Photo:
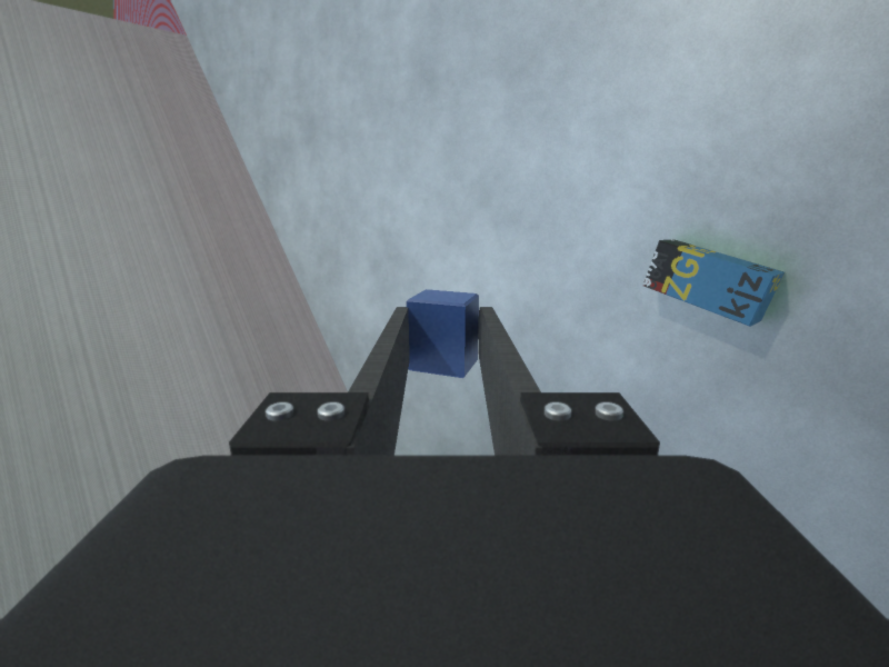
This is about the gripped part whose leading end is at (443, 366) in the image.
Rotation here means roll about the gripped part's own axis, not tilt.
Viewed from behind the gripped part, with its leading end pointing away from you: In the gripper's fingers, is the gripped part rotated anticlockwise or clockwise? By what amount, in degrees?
20° clockwise
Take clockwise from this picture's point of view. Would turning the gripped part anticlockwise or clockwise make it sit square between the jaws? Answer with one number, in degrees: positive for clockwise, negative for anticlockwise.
-20
